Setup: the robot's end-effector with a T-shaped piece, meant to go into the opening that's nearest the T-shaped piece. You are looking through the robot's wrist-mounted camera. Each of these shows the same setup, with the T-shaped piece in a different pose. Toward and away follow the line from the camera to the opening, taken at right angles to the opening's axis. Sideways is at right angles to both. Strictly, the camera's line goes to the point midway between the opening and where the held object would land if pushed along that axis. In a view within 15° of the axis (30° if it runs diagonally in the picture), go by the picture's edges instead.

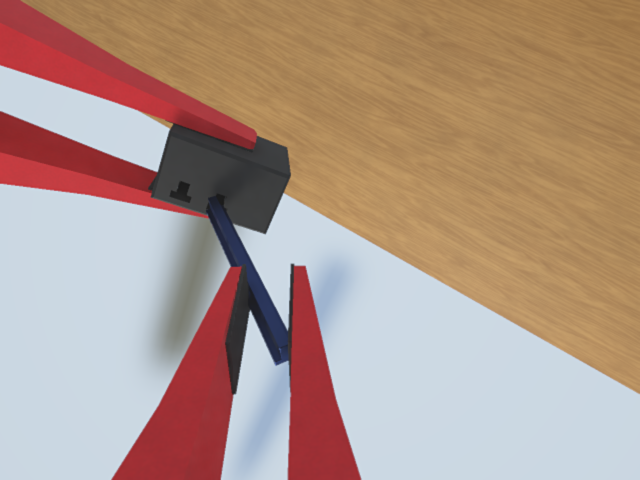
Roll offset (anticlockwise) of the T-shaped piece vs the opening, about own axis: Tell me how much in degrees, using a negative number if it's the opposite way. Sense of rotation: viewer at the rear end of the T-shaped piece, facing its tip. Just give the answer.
29
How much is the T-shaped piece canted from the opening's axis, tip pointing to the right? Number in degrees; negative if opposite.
-21
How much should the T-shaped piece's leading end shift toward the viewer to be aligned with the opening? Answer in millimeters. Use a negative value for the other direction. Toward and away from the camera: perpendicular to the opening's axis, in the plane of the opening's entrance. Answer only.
-0.7
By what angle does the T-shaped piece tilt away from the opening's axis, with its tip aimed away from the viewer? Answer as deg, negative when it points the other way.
-2
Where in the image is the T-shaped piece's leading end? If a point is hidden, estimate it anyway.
(213, 203)
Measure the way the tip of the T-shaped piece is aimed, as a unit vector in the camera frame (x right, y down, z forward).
[-0.42, -0.58, 0.70]

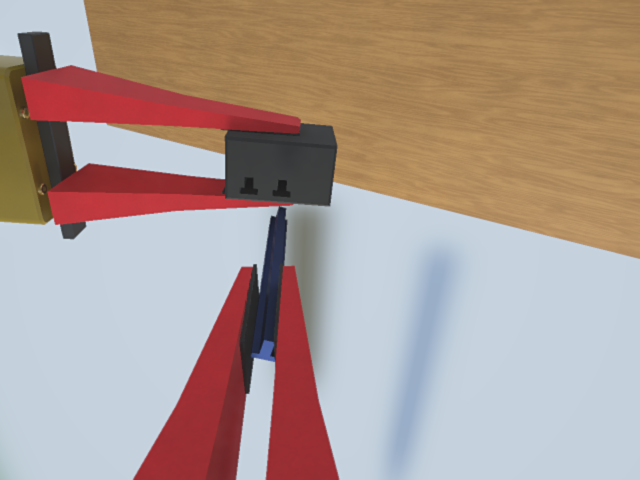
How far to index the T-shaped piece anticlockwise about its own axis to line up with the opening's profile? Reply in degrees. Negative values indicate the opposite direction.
12
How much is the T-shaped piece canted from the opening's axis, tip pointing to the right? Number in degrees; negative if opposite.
0
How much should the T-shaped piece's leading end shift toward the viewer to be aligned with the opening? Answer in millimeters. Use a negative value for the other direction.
3.7
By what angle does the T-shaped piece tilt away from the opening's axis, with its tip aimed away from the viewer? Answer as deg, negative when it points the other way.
-2
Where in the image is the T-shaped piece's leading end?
(280, 214)
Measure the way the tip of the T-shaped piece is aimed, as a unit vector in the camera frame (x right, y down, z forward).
[-0.03, -0.51, 0.86]

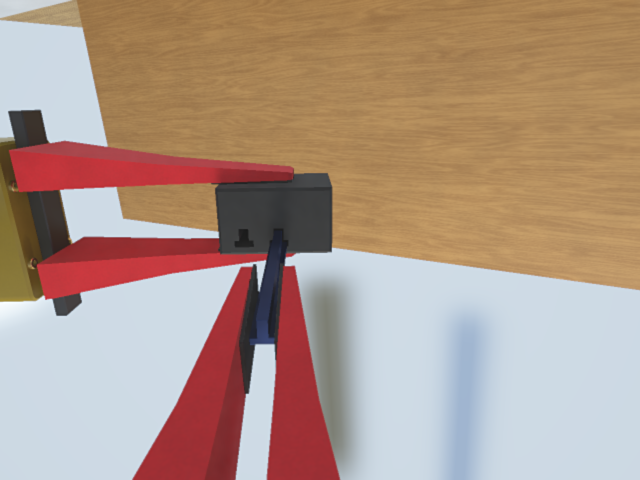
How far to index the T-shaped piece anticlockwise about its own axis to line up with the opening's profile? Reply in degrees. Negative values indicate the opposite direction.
0
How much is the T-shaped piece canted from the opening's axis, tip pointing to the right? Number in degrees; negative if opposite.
0
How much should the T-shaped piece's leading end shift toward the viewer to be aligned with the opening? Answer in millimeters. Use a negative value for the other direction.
0.4
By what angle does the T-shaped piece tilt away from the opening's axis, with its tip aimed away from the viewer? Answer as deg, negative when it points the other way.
0
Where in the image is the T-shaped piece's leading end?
(278, 238)
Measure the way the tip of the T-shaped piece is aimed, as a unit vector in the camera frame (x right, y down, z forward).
[-0.04, -0.31, 0.95]

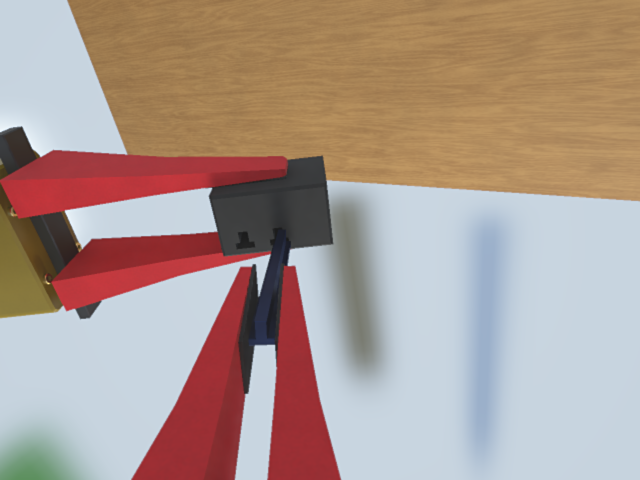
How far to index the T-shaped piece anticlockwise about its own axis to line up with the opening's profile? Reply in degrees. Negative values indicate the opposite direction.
6
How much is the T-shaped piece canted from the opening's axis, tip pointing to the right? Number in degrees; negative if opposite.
3
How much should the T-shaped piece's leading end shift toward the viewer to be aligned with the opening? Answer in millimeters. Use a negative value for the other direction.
0.0
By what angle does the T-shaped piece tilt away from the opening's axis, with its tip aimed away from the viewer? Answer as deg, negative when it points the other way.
10
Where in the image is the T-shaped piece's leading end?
(282, 237)
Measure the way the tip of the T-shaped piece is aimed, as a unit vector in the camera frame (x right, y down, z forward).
[-0.01, -0.32, 0.95]

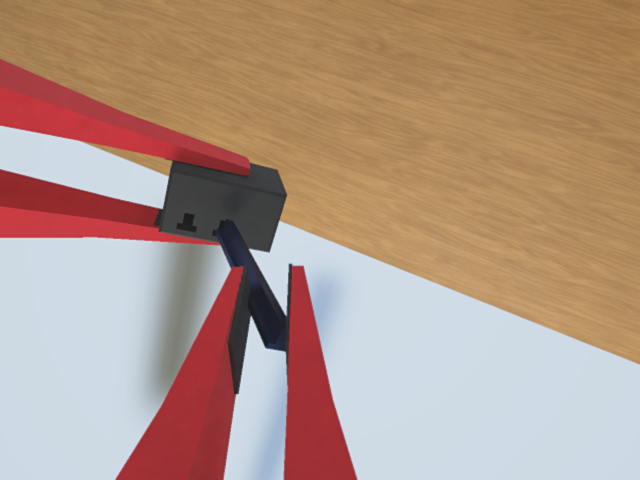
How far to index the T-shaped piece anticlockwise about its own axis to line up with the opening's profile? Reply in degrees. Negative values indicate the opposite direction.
10
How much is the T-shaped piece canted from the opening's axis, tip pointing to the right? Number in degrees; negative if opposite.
-10
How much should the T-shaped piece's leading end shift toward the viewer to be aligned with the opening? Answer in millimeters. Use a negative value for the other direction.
-4.1
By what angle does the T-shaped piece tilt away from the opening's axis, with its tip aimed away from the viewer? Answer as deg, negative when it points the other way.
2
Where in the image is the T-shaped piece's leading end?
(226, 227)
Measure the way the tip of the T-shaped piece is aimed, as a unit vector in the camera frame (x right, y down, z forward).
[-0.37, -0.40, 0.84]

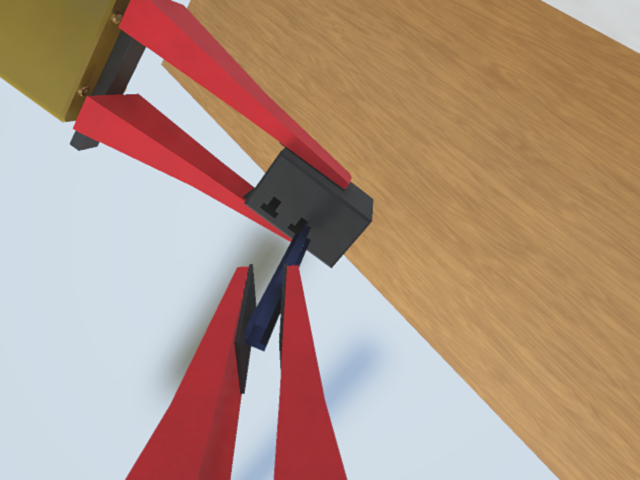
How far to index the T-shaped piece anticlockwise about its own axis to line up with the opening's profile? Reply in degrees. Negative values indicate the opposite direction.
-14
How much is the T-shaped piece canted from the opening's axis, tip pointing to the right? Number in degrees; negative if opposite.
0
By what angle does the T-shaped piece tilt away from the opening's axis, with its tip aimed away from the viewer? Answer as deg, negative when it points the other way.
0
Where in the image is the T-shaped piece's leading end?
(304, 232)
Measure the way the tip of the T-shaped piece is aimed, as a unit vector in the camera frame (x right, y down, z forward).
[0.13, -0.36, 0.93]

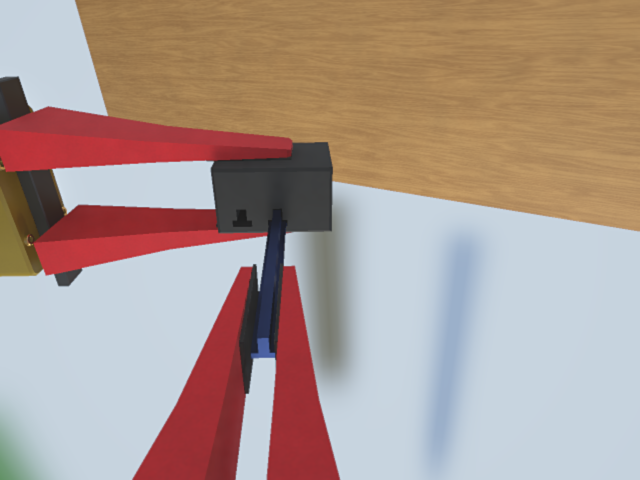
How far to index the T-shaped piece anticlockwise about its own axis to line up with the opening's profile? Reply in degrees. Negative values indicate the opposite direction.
0
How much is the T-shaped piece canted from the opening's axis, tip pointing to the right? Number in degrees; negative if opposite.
0
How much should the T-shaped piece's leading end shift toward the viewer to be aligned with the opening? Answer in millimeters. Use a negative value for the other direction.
0.0
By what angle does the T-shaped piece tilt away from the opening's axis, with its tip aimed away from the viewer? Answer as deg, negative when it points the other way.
0
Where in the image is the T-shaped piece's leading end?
(277, 217)
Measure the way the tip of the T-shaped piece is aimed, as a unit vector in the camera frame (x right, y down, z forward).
[-0.04, -0.48, 0.88]

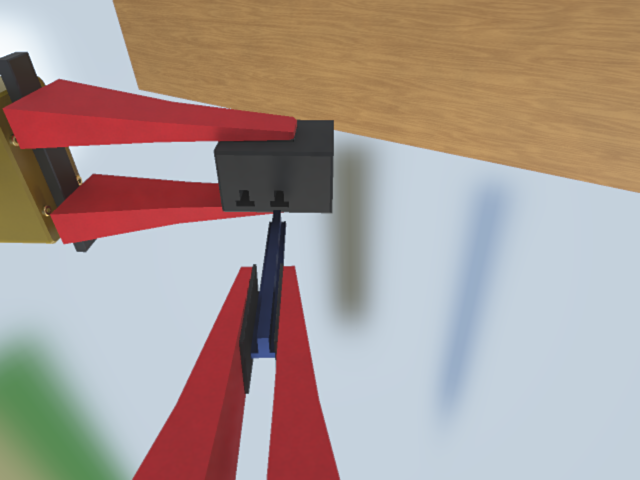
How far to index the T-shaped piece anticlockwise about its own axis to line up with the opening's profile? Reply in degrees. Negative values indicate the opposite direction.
0
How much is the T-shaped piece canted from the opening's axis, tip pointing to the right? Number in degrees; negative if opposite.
-2
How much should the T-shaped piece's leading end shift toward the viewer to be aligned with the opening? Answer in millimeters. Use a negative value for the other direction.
4.0
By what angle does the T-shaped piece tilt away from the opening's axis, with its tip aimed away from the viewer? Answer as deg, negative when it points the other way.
8
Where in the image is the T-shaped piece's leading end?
(277, 217)
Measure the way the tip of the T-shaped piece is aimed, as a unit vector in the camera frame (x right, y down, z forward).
[-0.04, -0.48, 0.88]
